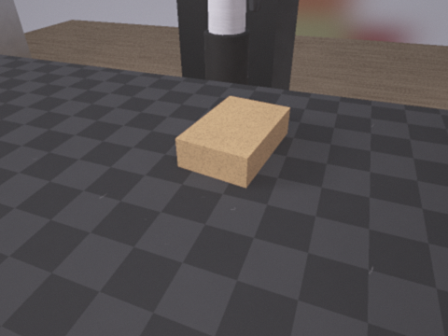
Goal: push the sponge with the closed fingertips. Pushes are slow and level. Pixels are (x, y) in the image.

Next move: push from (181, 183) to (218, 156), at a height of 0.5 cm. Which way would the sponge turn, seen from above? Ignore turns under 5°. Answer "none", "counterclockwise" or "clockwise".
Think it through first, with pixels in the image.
In the image, it goes mostly right.
The center of mass is at (236, 135). Projected to the push's height, it's at (236, 143).
The push's line passes through the center of mass.
Pushing right, through the center of mass, slides it with almost no turn.
Answer: none
